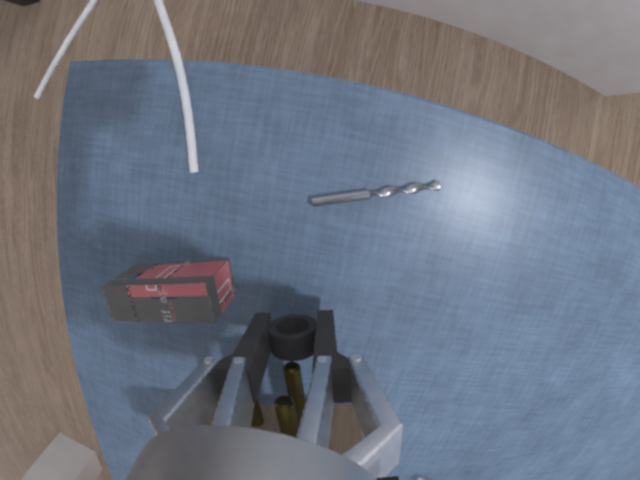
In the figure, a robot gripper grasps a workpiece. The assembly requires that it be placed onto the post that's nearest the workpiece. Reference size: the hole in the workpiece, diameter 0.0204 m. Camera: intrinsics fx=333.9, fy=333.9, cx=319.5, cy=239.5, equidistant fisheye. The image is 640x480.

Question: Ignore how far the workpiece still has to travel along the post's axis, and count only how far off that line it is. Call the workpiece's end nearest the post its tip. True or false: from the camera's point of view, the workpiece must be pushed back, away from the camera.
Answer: False

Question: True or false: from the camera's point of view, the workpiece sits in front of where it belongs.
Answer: False

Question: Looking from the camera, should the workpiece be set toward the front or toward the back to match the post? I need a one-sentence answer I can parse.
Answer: It should be set toward the front.

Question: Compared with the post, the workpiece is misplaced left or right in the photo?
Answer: Right

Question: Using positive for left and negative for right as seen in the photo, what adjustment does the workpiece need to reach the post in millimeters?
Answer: +4.0 mm

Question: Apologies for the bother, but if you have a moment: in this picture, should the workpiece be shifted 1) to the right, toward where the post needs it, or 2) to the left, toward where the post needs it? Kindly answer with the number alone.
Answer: 2
